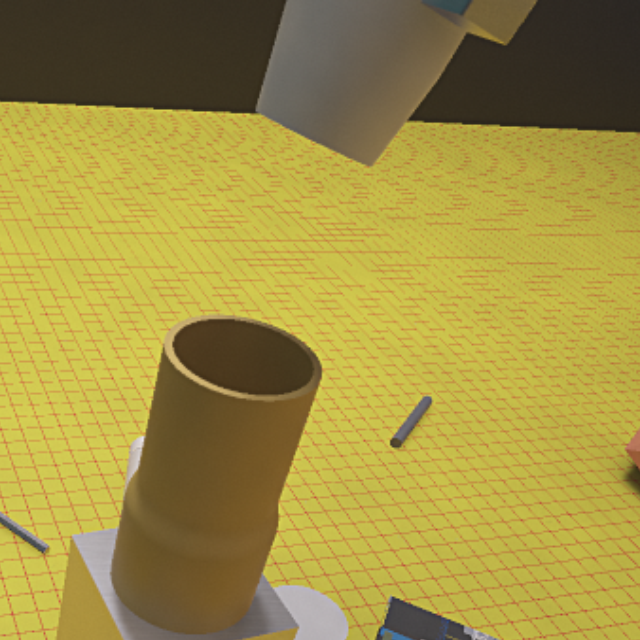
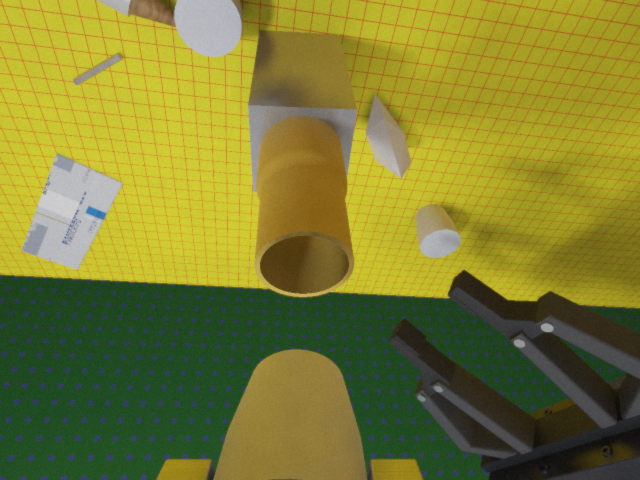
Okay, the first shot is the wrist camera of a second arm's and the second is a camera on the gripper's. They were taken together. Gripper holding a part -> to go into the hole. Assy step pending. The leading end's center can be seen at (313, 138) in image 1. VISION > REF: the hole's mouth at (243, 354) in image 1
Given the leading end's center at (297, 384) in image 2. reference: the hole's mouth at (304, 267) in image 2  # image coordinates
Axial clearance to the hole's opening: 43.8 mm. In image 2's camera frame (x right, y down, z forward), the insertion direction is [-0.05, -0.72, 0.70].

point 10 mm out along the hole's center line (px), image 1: (254, 312)
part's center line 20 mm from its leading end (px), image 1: (370, 23)
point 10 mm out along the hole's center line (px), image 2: (305, 290)
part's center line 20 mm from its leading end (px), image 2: (293, 457)
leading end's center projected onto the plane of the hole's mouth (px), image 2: (296, 257)
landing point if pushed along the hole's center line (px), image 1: (255, 345)
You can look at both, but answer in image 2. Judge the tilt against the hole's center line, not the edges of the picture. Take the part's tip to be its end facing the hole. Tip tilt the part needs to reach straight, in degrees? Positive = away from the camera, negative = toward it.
-18°
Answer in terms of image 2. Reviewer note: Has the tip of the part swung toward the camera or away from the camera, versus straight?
The tip has swung 18° away from the camera.
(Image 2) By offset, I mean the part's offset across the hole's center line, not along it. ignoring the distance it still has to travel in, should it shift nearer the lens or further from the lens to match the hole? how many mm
further from the lens, 4.8 mm
